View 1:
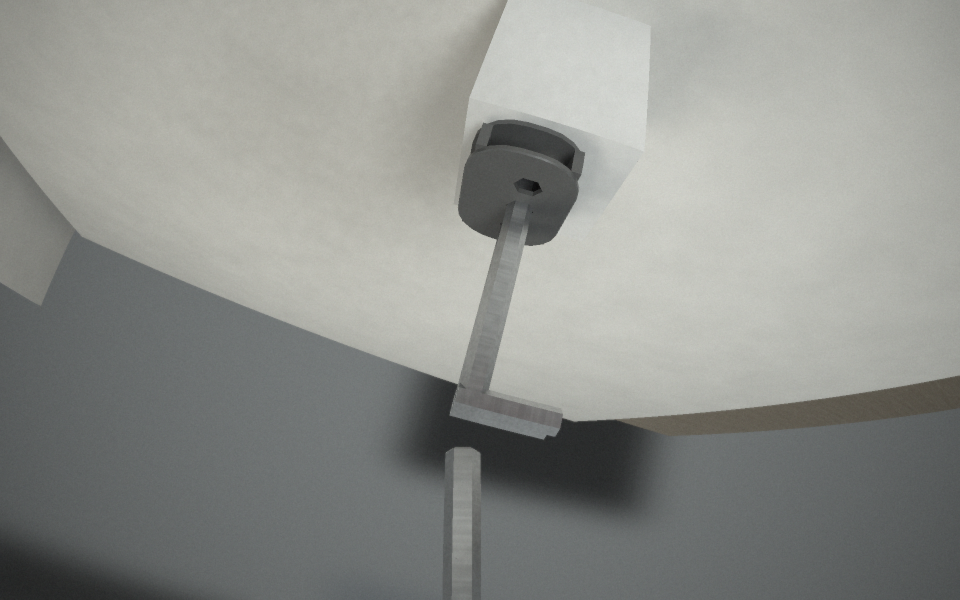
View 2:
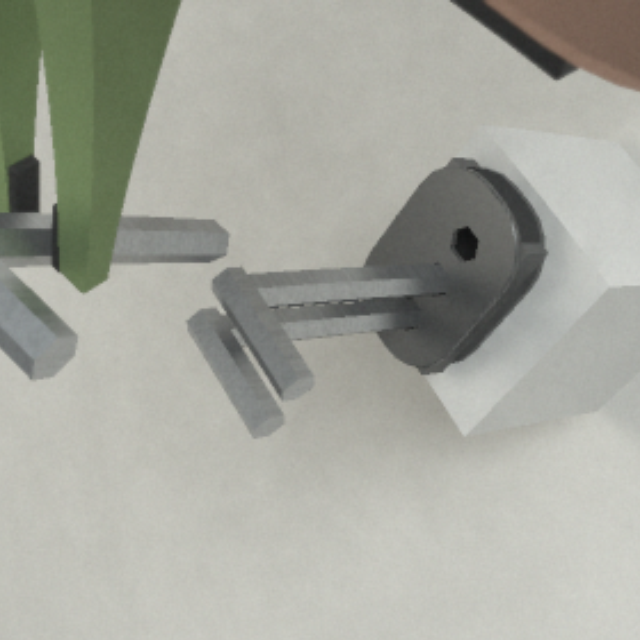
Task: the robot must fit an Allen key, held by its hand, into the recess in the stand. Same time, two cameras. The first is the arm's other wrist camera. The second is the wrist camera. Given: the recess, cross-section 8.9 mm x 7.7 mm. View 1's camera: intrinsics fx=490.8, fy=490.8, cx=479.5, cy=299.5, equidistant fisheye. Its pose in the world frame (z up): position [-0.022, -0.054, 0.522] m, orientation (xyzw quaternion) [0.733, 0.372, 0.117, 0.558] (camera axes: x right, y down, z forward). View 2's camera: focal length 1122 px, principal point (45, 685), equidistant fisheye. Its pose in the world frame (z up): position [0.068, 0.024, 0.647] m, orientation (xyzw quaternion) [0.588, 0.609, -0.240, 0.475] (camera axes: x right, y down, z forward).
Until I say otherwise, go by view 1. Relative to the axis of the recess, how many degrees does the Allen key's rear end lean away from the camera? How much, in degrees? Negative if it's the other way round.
-16
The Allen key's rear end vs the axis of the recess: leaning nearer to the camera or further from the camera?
Nearer
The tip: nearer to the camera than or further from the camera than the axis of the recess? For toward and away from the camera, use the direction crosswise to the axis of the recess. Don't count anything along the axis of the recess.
Nearer
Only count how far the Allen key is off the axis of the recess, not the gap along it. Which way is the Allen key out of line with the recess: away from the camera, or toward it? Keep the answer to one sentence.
It is out of line toward the camera.
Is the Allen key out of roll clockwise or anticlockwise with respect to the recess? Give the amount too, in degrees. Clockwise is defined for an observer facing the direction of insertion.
7° anticlockwise
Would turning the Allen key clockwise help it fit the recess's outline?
Yes.
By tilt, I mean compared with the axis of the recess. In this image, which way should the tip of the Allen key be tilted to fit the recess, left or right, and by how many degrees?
Right, 13 degrees
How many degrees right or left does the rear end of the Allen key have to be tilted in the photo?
13° left.
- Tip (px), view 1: (463, 451)
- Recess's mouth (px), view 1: (527, 187)
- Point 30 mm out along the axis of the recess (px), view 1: (505, 279)
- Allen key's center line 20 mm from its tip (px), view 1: (462, 536)
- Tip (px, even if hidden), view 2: (213, 241)
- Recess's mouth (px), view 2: (464, 244)
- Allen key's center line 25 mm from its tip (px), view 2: (134, 239)
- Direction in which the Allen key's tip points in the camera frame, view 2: [0.63, -0.31, 0.71]
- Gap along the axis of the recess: 75.9 mm
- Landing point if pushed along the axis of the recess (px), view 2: (473, 234)
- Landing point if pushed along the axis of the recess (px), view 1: (531, 180)
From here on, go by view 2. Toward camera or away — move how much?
3.0 mm away from the camera.
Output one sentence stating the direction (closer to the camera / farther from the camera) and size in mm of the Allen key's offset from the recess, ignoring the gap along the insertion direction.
The Allen key is 3.0 mm closer to the camera.
